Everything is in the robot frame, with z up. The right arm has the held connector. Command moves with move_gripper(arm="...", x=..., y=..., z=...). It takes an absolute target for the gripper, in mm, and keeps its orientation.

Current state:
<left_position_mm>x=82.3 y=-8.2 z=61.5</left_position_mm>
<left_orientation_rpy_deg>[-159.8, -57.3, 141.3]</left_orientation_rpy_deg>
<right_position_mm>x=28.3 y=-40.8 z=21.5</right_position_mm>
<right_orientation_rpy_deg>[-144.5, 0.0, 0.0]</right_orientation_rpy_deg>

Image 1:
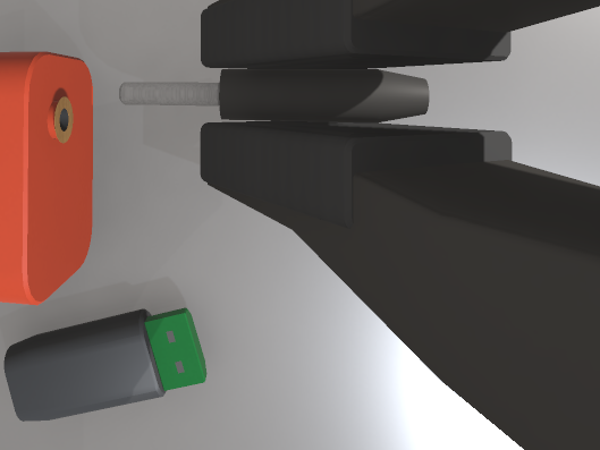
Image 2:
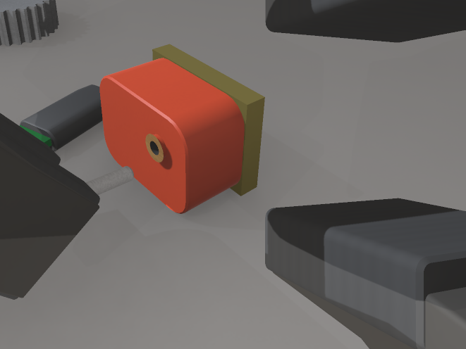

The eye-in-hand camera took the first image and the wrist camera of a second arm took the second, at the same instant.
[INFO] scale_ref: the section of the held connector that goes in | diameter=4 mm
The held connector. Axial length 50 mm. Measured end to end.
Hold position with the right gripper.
move_gripper(arm="right", x=28.3, y=-40.8, z=21.5)
